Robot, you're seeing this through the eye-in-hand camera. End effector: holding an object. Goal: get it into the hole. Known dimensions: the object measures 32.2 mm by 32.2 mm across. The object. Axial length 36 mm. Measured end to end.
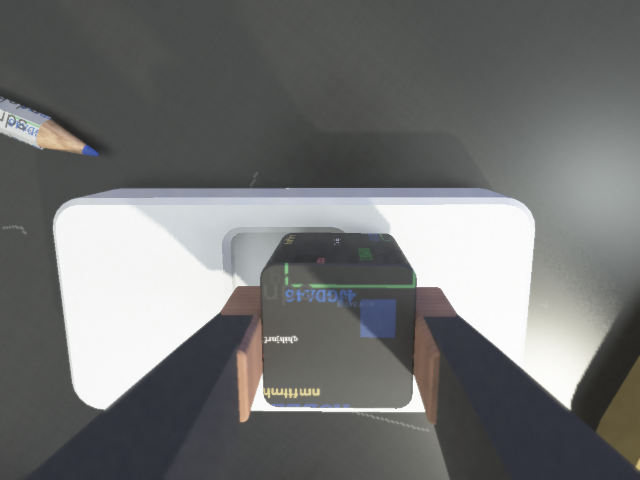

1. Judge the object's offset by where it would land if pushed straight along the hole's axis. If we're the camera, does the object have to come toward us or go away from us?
away from us

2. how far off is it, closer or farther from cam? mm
closer, 3.6 mm

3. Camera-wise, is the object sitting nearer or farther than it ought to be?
nearer

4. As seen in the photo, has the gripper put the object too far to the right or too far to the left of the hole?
It has put it too far to the right.
